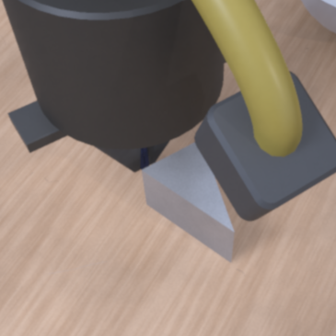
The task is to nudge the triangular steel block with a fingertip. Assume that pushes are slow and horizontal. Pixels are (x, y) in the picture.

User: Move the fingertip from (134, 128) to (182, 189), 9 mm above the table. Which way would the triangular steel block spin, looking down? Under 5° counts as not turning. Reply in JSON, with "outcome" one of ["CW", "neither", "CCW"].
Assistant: {"outcome": "neither"}
